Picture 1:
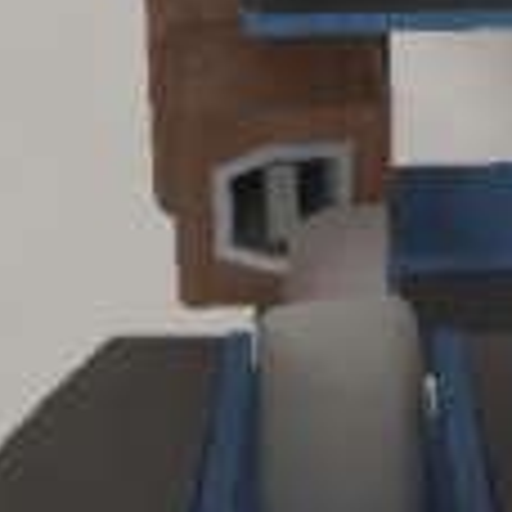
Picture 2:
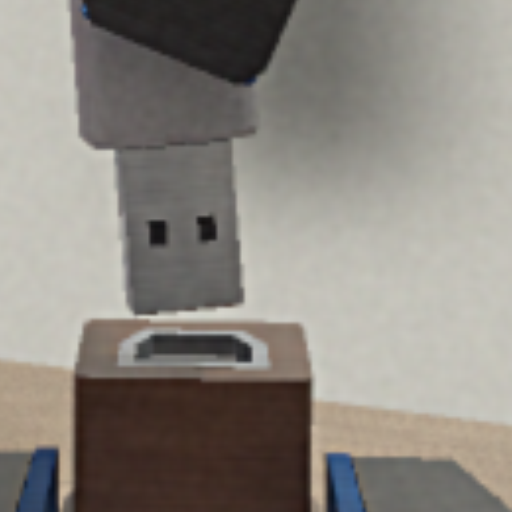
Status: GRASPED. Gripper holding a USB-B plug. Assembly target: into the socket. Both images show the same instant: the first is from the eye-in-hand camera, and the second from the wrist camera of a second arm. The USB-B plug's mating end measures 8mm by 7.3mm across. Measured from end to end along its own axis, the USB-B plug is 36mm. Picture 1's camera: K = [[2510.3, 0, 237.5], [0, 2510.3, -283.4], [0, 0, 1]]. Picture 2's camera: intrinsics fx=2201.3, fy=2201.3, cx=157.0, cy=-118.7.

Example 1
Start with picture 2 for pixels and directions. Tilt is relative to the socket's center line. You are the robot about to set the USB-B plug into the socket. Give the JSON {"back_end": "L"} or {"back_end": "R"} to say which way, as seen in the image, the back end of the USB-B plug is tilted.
{"back_end": "L"}

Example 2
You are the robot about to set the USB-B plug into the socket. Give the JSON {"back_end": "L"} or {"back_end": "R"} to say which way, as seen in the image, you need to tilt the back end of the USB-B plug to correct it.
{"back_end": "R"}

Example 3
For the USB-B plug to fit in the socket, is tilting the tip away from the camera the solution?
Yes

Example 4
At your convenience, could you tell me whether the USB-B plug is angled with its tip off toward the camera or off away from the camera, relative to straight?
Toward

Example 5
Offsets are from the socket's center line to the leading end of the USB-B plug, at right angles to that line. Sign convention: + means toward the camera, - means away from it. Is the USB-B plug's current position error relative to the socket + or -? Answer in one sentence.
The error is +.

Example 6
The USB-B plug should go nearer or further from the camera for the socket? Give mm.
Further, 4 mm.

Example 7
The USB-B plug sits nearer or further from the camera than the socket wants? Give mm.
Nearer, 4 mm.

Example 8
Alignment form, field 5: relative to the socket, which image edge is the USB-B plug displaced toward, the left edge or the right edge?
Left edge
